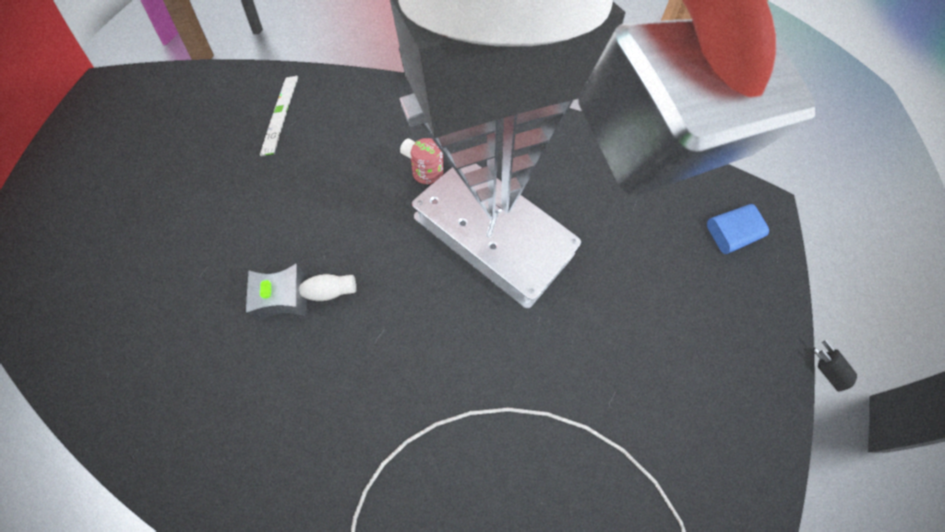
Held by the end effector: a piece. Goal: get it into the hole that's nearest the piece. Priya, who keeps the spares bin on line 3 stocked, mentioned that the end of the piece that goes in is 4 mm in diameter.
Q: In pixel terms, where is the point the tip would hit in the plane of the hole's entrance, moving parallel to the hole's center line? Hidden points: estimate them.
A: (487, 243)
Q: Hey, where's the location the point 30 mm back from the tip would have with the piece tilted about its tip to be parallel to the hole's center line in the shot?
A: (492, 212)
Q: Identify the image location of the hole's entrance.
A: (493, 245)
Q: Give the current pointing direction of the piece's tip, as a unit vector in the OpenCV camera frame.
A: [-0.17, 0.58, 0.80]
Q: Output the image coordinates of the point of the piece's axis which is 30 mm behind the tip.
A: (497, 206)
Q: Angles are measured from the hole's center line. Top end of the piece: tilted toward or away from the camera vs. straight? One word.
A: away
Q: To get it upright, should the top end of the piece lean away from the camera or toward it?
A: toward
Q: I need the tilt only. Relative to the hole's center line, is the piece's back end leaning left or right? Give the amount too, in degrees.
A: right, 5 degrees
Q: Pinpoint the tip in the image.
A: (488, 235)
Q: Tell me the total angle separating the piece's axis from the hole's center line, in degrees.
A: 13 degrees
